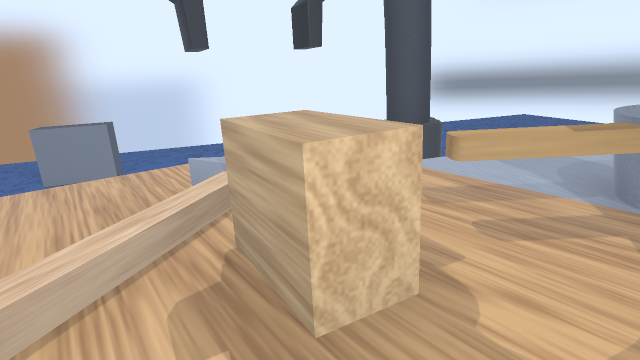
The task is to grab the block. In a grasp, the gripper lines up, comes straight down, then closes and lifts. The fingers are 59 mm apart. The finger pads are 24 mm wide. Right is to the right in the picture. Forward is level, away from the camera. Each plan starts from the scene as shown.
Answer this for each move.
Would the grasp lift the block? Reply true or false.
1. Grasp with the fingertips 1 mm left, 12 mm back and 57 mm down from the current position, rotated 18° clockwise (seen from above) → false
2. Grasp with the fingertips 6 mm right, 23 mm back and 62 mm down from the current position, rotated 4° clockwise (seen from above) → true
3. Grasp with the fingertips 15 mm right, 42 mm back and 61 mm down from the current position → true
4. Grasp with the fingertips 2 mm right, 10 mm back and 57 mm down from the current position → false
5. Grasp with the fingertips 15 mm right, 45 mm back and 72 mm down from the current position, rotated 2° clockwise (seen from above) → true
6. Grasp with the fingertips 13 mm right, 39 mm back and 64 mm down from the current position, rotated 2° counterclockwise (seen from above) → true
